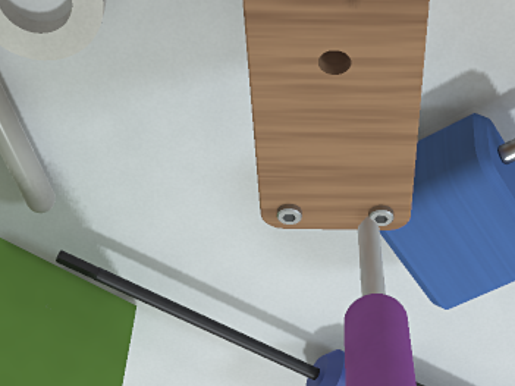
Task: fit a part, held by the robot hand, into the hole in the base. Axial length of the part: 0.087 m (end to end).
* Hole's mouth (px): (334, 62)
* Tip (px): (367, 217)
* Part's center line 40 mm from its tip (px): (378, 349)
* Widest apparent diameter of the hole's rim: 33 px
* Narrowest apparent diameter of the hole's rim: 24 px
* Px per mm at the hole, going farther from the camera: 4.7
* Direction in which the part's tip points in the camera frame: [0.01, -0.57, 0.82]
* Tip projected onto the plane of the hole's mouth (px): (370, 48)
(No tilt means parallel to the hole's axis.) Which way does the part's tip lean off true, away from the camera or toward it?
Away
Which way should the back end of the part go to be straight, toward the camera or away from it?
Away from the camera, by 30°.
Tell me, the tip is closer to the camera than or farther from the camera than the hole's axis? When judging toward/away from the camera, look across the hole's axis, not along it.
Closer
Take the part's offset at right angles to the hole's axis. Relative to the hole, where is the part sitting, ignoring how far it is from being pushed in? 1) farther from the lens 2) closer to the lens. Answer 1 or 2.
2
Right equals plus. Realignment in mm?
-5.5 mm
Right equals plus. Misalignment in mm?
5.5 mm
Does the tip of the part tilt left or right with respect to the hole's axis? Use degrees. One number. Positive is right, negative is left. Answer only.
-2
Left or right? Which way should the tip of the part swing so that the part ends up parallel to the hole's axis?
Right
